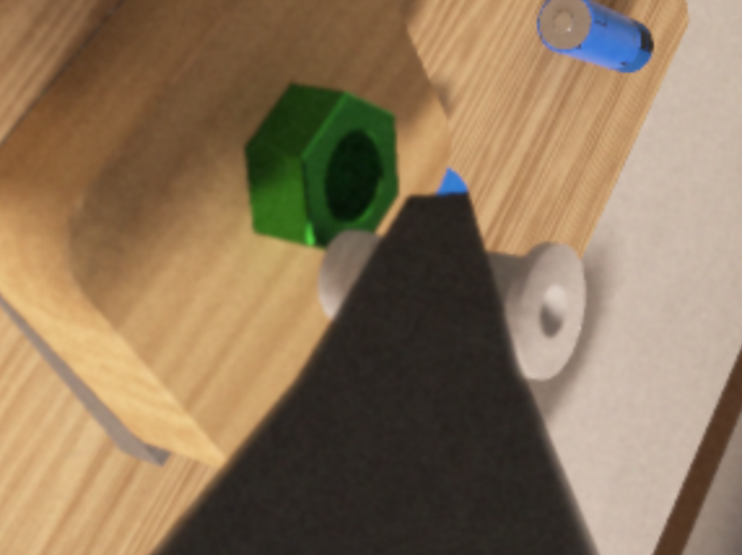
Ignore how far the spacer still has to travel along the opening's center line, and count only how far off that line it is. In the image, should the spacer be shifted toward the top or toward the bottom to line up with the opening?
Toward the top
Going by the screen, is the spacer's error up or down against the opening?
The error is down on the screen.
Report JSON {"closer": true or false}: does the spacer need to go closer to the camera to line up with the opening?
{"closer": false}
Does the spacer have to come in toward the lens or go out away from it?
out
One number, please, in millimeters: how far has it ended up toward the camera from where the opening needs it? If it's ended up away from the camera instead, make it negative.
+1.8 mm
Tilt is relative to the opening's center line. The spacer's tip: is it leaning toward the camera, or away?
away
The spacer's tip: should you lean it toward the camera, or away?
toward
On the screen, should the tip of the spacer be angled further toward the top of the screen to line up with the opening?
Yes
